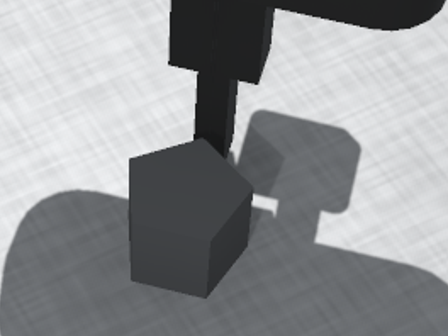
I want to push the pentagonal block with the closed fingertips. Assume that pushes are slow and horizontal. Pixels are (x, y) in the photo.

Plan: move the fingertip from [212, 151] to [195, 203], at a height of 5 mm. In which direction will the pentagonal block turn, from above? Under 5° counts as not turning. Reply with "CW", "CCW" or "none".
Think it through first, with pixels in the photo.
In the photo, it goes mostly down.
The center of mass is at [183, 219]. Projected to the push's height, it's at [182, 240].
The push's line passes through the center of mass.
Pushing down, through the center of mass, slides it with almost no turn.
Answer: none
